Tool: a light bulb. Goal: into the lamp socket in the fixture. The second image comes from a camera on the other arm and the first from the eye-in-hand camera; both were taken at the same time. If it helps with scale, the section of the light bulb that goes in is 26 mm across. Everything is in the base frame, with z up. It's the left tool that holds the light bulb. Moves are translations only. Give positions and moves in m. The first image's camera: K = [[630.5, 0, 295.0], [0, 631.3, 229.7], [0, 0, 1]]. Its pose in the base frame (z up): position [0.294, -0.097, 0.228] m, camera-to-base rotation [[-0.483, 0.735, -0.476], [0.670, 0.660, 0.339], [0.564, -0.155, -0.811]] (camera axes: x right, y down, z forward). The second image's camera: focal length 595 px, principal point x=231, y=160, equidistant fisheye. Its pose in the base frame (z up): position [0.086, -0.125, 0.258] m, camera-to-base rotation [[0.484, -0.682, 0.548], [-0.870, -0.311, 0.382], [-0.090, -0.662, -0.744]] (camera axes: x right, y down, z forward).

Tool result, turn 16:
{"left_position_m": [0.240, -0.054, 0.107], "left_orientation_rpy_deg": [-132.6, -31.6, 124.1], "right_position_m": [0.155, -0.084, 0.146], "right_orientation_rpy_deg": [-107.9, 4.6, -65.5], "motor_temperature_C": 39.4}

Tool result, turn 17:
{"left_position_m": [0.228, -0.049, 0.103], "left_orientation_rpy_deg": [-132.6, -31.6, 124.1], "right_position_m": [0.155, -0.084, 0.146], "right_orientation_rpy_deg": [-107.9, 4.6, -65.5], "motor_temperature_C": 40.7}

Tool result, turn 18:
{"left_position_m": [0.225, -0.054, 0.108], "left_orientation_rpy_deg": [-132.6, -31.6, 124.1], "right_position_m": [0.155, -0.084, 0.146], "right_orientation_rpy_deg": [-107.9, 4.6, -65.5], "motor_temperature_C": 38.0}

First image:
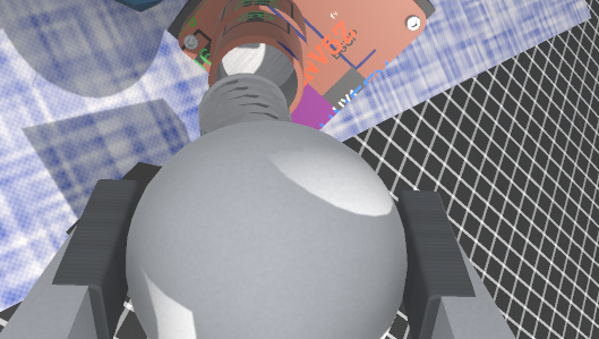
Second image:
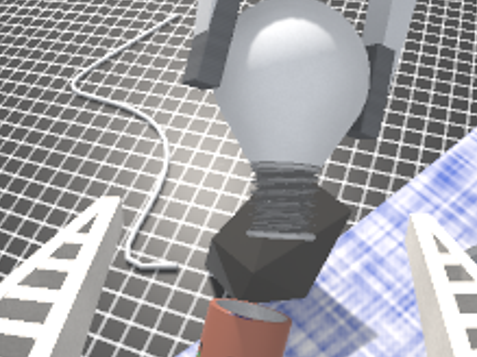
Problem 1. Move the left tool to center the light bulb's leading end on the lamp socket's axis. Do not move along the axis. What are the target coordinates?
[0.225, -0.050, 0.108]
